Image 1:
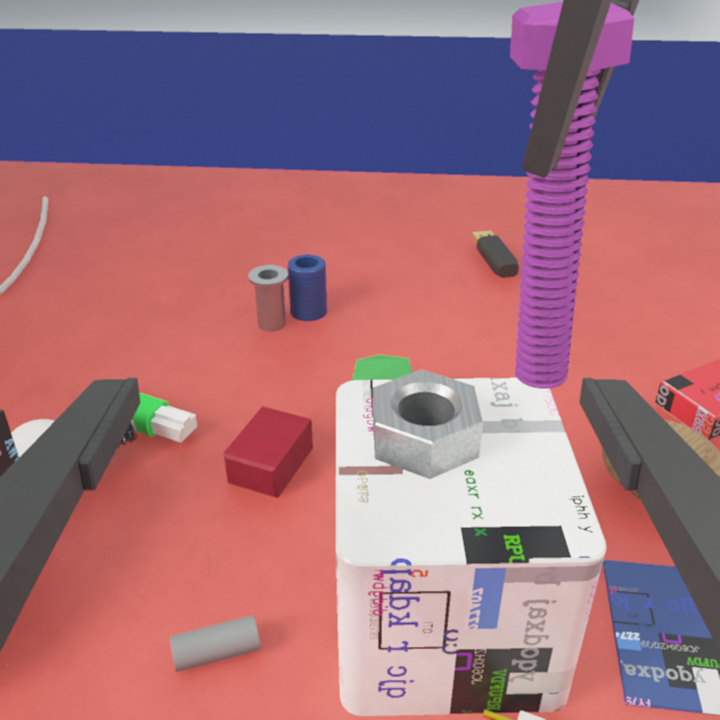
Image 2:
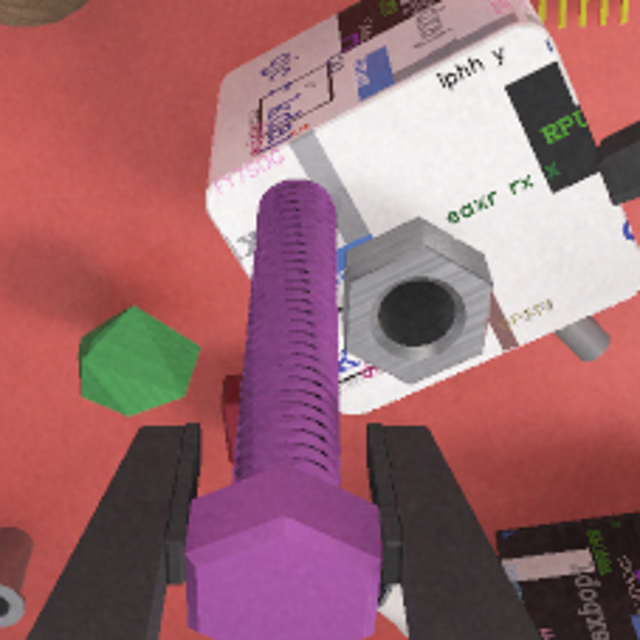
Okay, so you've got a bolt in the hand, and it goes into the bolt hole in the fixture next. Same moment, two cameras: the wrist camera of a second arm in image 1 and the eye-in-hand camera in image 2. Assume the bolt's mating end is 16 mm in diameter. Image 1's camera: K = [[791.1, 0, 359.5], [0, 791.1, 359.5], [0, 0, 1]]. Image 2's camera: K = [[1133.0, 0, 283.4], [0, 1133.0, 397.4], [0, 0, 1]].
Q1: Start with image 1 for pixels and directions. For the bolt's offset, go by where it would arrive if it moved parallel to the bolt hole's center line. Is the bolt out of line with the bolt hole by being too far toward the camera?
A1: No
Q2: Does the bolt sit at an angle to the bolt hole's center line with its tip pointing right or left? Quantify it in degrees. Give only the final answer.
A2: 3° right
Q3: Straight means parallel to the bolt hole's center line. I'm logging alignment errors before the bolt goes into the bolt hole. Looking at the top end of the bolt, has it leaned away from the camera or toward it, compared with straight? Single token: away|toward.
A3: away
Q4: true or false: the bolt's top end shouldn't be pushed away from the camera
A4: true
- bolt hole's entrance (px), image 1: (426, 403)
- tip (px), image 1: (540, 375)
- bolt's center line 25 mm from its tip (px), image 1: (547, 301)
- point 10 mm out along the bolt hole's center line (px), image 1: (428, 375)
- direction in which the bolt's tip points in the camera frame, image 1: [0.05, 0.85, 0.52]
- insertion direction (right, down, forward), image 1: [0.00, 0.82, 0.57]
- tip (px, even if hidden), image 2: (297, 212)
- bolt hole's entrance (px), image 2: (417, 318)
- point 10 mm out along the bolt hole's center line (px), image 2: (422, 344)
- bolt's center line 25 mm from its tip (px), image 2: (294, 281)
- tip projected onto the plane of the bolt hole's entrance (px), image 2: (297, 208)
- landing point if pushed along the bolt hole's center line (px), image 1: (540, 380)
